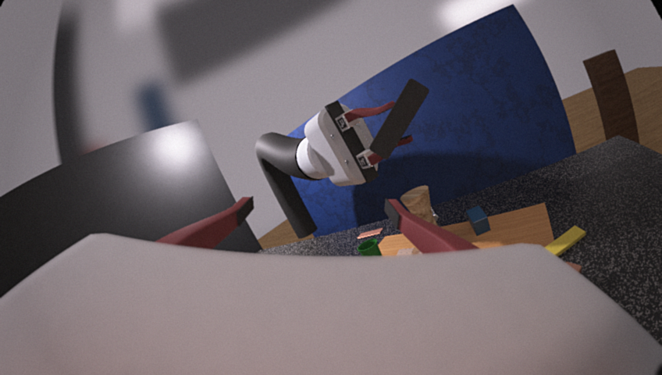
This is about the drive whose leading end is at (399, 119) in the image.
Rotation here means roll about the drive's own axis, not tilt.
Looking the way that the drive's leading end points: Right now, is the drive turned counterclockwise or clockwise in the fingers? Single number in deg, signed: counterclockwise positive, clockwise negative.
-32
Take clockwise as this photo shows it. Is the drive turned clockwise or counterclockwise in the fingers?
Counterclockwise
